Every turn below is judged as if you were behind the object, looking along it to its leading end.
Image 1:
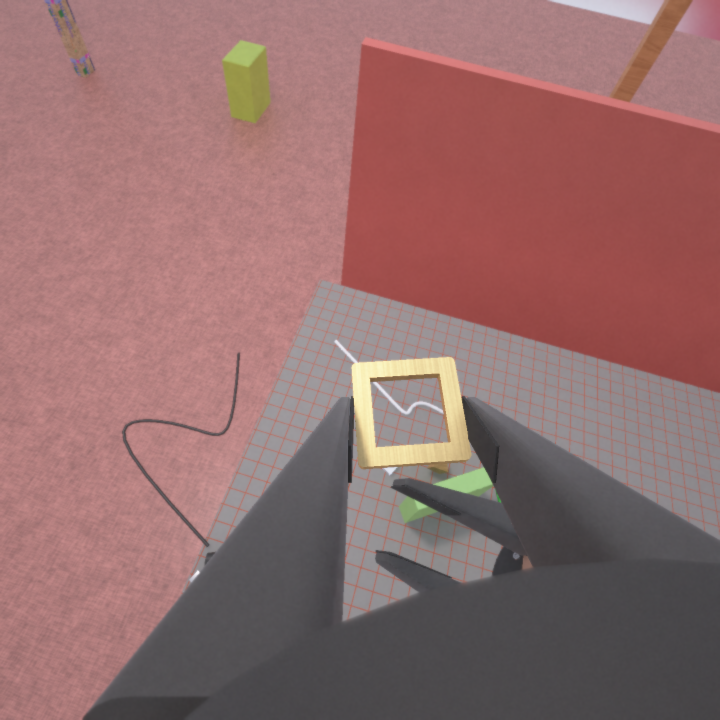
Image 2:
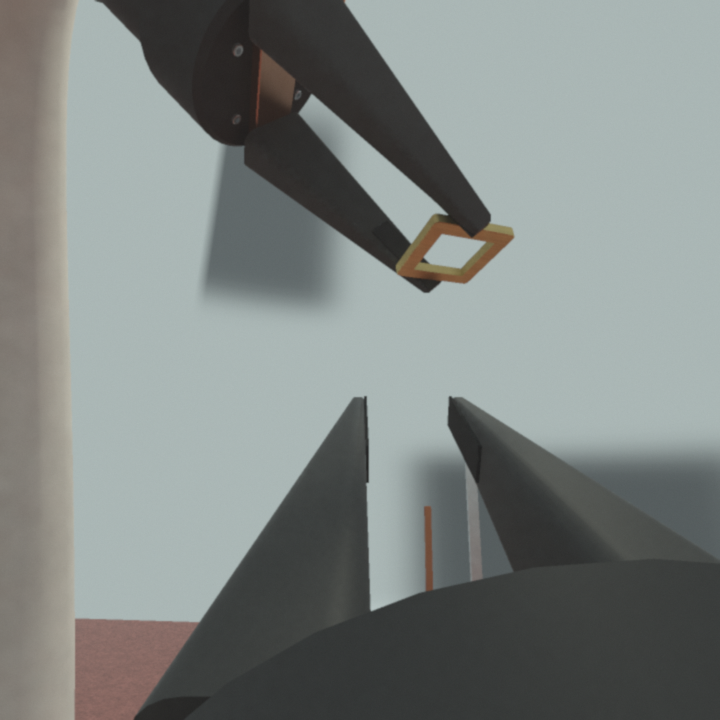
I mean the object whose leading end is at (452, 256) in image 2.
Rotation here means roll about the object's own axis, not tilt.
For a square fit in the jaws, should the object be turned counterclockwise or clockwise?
clockwise
